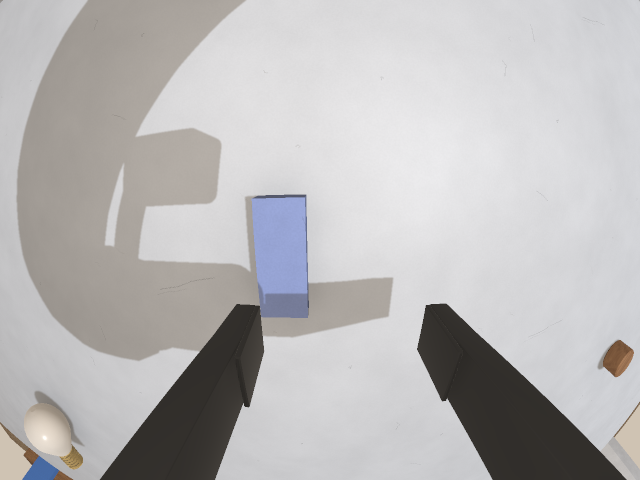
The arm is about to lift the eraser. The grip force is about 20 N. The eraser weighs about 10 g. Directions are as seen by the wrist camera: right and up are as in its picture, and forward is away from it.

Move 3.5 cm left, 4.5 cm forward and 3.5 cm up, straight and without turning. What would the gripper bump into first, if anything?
The table

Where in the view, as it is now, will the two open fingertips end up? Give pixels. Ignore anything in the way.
[214, 237] and [327, 238]

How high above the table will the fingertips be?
-2.2 cm

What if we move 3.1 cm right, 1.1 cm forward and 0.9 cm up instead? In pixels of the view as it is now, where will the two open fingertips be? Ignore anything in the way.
[343, 302] and [476, 296]
